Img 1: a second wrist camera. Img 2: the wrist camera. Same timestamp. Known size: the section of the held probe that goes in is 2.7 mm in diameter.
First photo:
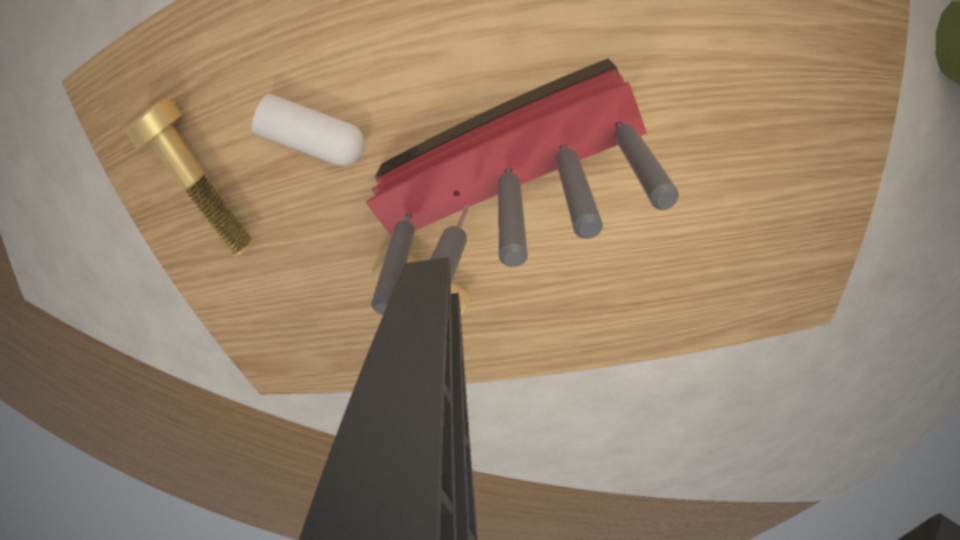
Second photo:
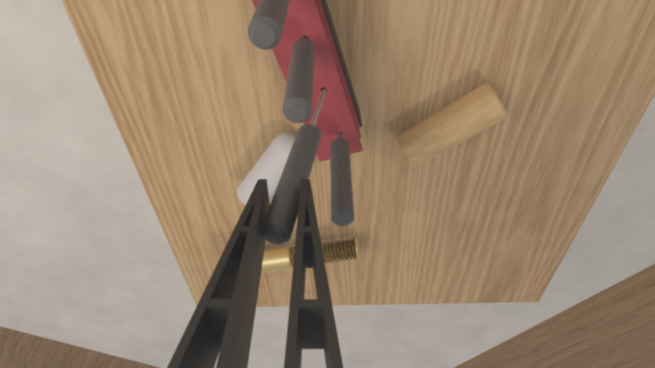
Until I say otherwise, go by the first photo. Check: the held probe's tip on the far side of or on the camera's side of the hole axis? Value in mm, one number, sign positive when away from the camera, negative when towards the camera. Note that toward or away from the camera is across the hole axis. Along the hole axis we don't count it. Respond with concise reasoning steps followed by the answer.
The first photo: tip at (468, 204), hole at (456, 193)
The second photo: tip at (324, 88), hole at (323, 90)
Let g be the gap along the axis, d the offset away from the first photo's camera, and s the offset to the right in the first photo
s ≈ 6.8 mm
In the first photo it looks 4.5 mm out along the axis: 0.5 g + 0.86 d - 0.03 s = 4.5
In the second photo it looks 0.6 mm across the axis (right is positive): 0.96 d + 0.27 s = 0.6
Solving: g = 11.6 mm, d = -1.3 mm
Answer: -1.3
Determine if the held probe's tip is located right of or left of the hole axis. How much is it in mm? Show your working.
Tip at (468, 204), hole at (456, 193)
Gap along the axis ≈ 11.5 mm
Pushed straight in, it lands at (469, 193)
Its miss has a component of 13.1 px right
Scale that way ≈ 1.94 px/mm
Offset = 13.1 / 1.94 = 6.8 mm
Answer: 6.8 mm right
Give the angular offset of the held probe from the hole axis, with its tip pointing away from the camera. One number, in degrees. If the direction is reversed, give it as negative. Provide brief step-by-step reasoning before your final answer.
Tip at (468, 204)
50 mm back along its center line: (448, 251)
If it were straight, that would be at (462, 268)
The difference has a component of 14.3 px towards the camera
At about 1.95 px/mm, that's 14.3 / 1.95 = 7.3 mm
Its back end leans asin(7.3 / 50) = 8° that way, so its tip points away from the camera
Answer: 8
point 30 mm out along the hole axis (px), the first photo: (451, 225)
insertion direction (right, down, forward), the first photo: [0.03, -0.64, 0.77]
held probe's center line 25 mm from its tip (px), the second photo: (315, 117)
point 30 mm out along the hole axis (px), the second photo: (323, 119)
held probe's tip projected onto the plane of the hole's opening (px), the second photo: (324, 78)
